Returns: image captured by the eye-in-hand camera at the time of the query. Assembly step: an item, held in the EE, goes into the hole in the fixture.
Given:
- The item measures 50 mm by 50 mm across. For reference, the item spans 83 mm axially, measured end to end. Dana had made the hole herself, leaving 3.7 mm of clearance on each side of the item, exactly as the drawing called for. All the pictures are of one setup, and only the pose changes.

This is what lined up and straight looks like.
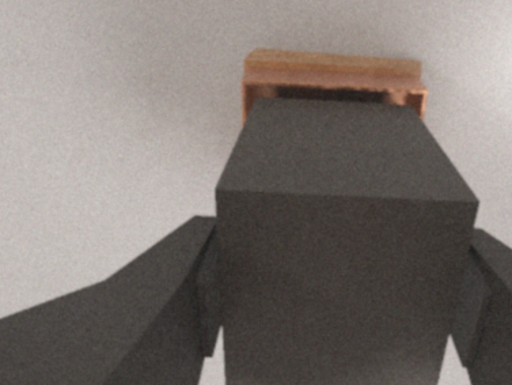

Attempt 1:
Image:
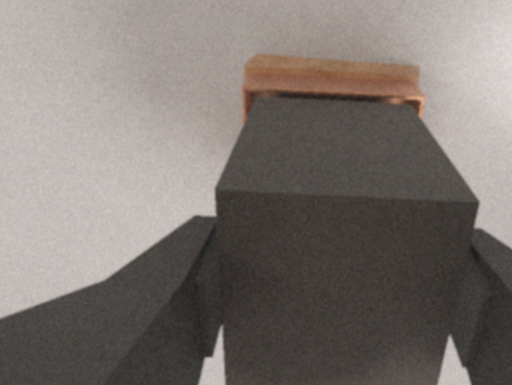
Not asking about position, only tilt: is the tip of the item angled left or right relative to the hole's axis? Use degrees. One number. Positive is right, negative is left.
0
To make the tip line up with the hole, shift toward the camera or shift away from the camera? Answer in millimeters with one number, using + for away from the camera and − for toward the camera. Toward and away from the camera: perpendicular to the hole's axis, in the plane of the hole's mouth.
2.6
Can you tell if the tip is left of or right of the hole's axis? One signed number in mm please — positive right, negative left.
0.3
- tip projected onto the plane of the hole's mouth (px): (328, 173)
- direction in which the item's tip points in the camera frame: [0.00, -0.53, 0.85]

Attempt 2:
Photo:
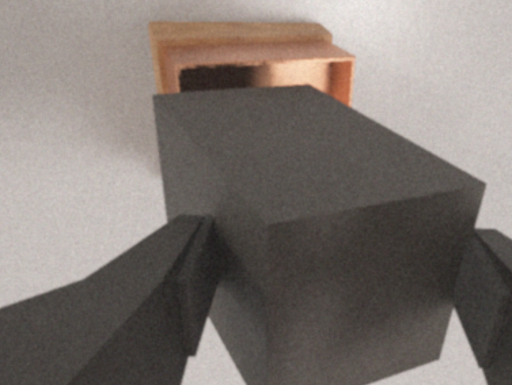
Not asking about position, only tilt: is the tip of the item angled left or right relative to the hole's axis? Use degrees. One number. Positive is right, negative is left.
-7
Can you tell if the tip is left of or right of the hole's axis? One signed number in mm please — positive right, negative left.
-14.6
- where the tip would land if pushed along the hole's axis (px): (230, 156)
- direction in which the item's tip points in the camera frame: [-0.46, -0.54, 0.71]
